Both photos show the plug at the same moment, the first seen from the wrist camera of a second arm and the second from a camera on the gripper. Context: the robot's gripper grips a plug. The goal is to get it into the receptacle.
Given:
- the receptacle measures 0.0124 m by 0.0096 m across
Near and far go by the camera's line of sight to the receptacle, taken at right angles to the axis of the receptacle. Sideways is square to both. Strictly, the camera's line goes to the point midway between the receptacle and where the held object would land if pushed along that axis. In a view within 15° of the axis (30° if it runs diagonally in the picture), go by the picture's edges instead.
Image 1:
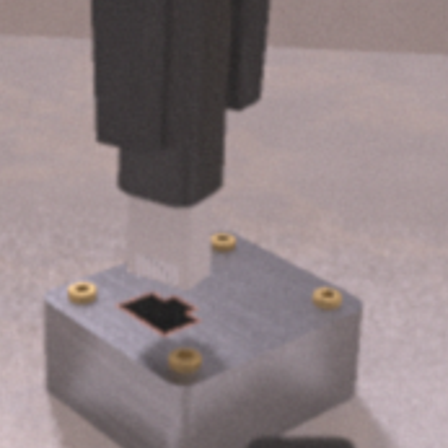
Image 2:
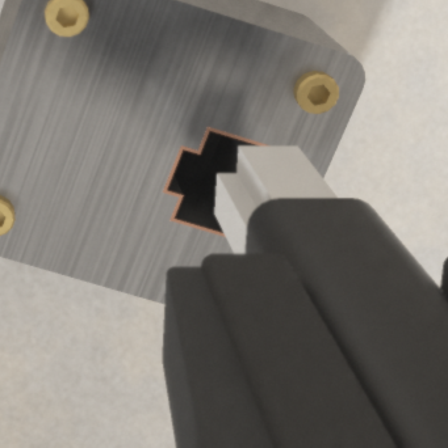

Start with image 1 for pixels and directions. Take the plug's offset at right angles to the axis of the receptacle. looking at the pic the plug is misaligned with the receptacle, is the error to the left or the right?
to the right
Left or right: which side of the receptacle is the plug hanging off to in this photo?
right
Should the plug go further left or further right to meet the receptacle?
left
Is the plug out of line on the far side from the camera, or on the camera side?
On the camera side, 4.0 mm.
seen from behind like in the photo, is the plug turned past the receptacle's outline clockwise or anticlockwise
anticlockwise
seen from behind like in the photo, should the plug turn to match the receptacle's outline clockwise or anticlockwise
clockwise
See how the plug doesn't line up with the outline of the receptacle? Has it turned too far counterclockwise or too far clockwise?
counterclockwise
